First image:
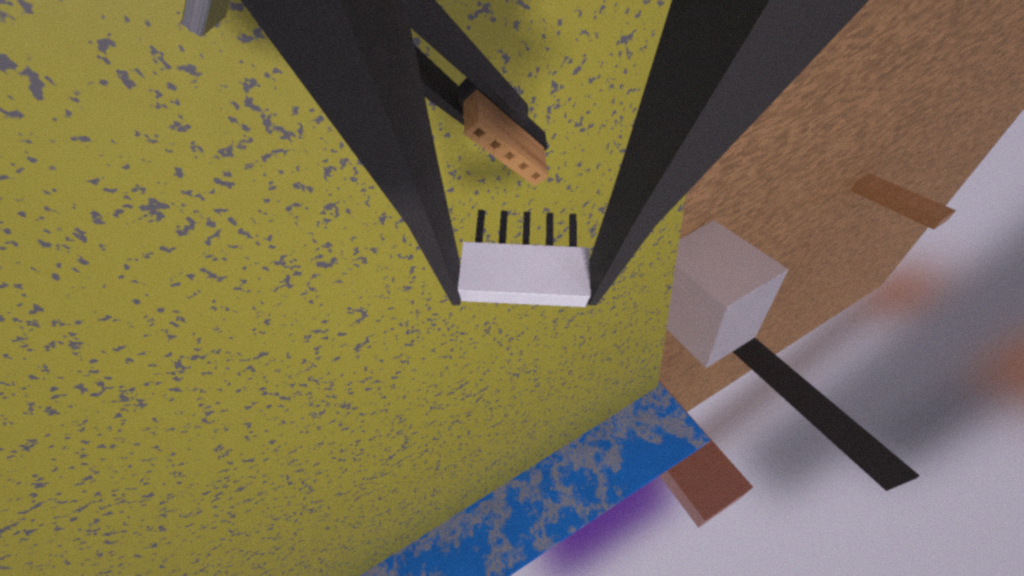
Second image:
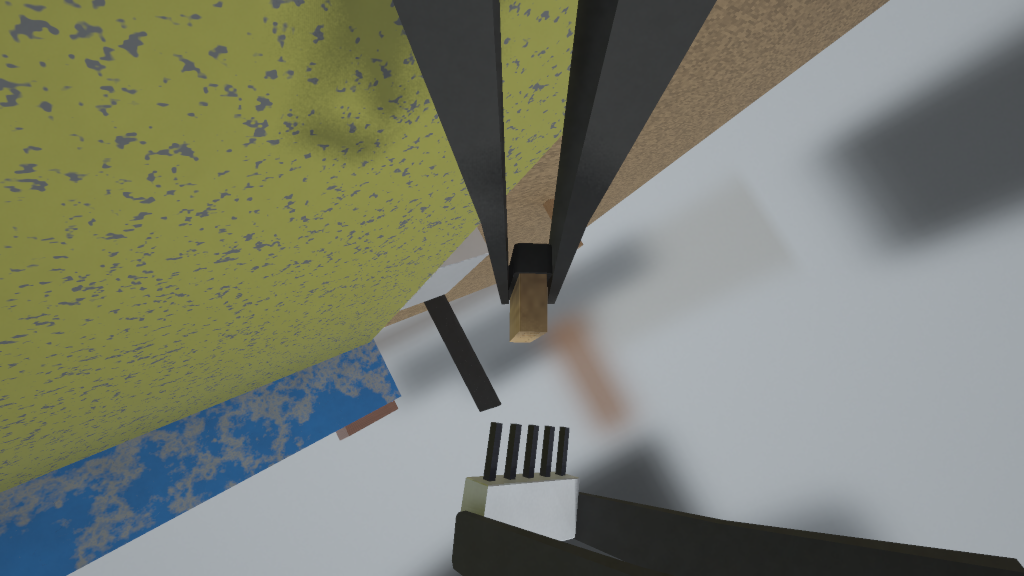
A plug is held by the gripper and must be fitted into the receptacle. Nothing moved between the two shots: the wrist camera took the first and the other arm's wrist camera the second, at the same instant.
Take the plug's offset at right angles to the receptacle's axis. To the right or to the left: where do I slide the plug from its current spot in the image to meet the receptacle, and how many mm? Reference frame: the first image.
To the left, 4.2 mm
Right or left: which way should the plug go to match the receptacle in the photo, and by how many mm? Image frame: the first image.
Left, 4.2 mm
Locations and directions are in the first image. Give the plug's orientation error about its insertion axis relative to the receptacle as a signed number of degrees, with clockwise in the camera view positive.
-48°
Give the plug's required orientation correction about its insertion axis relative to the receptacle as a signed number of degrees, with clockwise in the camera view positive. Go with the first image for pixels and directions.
48°
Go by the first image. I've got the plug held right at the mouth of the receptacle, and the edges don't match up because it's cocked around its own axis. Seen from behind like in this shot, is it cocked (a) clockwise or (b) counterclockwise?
b
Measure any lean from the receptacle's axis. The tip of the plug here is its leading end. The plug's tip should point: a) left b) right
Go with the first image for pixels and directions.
a
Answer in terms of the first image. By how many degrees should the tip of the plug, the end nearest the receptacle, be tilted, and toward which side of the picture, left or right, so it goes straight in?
7° to the left
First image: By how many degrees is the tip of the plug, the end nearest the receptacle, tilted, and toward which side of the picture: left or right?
7° to the right
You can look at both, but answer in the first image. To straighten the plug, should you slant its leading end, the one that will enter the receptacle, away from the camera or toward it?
away
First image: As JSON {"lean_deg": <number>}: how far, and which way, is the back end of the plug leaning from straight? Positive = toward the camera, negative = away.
{"lean_deg": -2}
